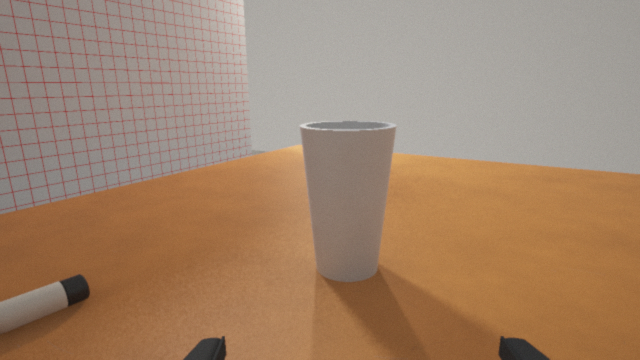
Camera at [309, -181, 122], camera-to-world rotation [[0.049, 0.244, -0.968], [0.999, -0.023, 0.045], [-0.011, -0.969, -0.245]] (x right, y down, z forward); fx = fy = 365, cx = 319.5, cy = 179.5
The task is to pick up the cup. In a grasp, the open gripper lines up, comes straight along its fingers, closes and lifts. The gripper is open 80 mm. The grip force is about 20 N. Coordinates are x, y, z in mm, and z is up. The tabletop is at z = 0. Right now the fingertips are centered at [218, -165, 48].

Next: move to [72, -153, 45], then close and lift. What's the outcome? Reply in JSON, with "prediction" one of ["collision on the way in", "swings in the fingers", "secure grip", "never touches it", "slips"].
{"prediction": "secure grip"}

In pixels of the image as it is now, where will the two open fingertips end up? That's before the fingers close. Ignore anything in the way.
[285, 203] and [402, 203]

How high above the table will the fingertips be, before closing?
45 mm
